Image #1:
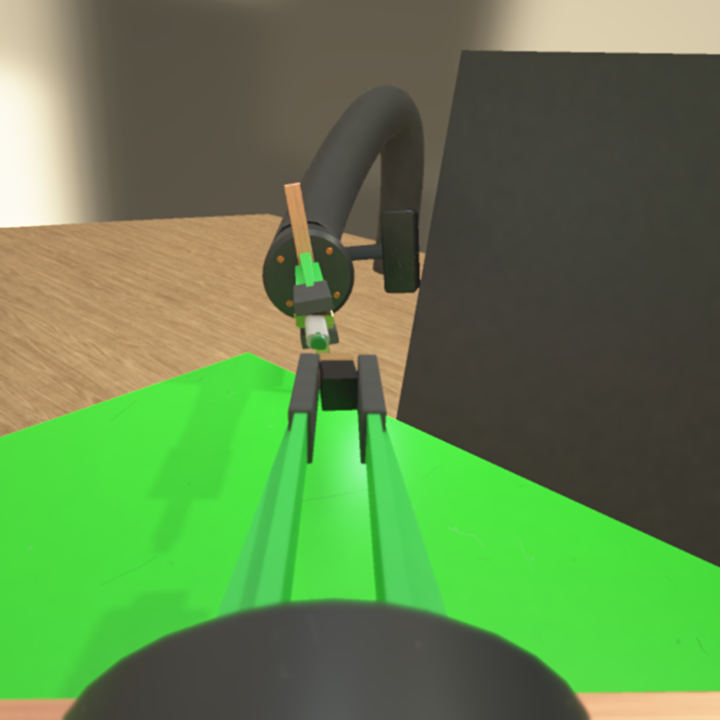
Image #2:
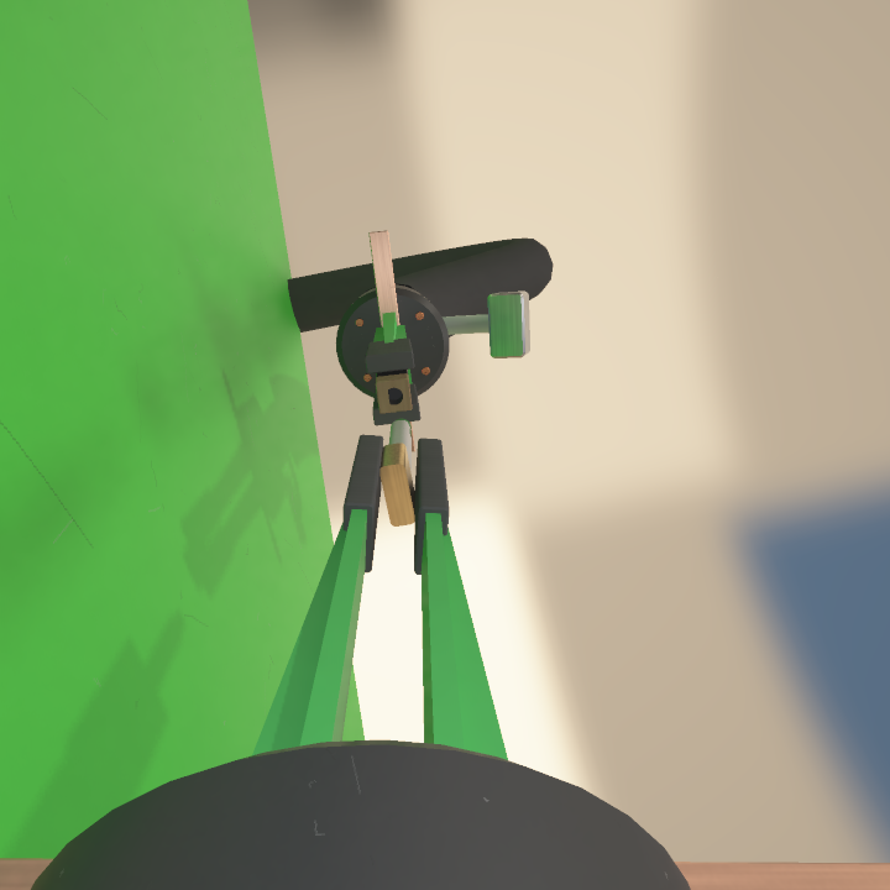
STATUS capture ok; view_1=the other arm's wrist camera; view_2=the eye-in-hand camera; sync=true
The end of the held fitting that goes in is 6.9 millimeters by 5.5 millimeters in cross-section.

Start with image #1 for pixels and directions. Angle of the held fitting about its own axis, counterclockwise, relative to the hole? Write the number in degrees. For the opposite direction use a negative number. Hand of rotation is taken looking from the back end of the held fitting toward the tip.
3
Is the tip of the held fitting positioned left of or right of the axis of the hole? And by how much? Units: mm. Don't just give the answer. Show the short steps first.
Tip at (318, 345), hole at (334, 368)
Gap along the axis ≈ 20.5 mm
Pushed straight in, it lands at (321, 364)
Its miss has a component of 12.9 px left
Scale that way ≈ 2.5 px/mm
Offset = 12.9 / 2.5 = 5.2 mm
Answer: Left, 5.2 mm
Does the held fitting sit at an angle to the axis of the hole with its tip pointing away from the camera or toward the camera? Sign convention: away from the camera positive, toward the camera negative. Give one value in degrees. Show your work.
Tip at (318, 345)
50 mm back along its center line: (314, 316)
If it were straight, that would be at (314, 312)
The difference has a component of 4.1 px away from the camera
At about 1.79 px/mm, that's 4.1 / 1.79 = 2.3 mm
Its back end leans asin(2.3 / 50) = 3° that way, so its tip points toward the camera
Answer: -3
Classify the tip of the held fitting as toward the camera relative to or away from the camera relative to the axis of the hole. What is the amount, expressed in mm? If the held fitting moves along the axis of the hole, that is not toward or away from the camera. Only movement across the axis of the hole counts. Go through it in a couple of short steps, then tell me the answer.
Image #1: tip at (318, 345), hole at (334, 368)
Image #2: tip at (401, 426), hole at (394, 396)
Let g be the gap along the axis, d the offset away from image #1's camera, and s the offset to the right in image #1
s ≈ -5.2 mm
In image #1 it looks 11.0 mm out along the axis: 0.41 g - 0.91 d - 0.03 s = 11.0
In image #2 it looks 2.3 mm across the axis (right is positive): -1.0 d + 0.08 s = 2.3
Solving: g = 20.4 mm, d = -2.7 mm
Answer: Toward, 2.7 mm
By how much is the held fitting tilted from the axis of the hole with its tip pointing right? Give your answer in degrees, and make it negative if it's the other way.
0
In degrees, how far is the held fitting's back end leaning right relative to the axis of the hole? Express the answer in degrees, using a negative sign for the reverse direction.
0
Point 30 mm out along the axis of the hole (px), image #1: (329, 342)
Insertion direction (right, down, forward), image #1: [0.13, 0.38, -0.91]
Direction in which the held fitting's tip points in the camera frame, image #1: [0.13, 0.34, -0.93]
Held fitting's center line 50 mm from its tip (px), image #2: (398, 488)
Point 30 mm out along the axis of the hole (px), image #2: (395, 422)
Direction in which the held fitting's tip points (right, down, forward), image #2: [-0.05, -0.38, 0.92]
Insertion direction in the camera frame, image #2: [-0.09, -0.38, 0.92]
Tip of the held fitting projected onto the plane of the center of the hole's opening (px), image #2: (400, 409)
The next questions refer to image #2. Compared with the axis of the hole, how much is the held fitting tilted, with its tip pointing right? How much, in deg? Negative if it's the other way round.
3
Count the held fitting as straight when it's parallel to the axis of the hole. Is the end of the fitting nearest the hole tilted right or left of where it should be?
right
